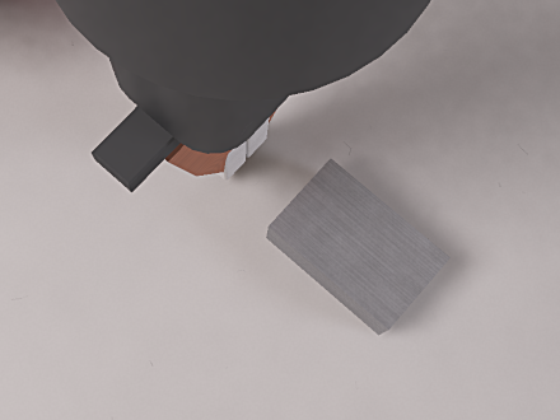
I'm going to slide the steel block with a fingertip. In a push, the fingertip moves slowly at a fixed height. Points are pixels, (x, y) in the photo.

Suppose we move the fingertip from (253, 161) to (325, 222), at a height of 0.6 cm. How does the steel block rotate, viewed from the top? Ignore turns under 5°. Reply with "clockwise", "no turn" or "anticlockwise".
no turn
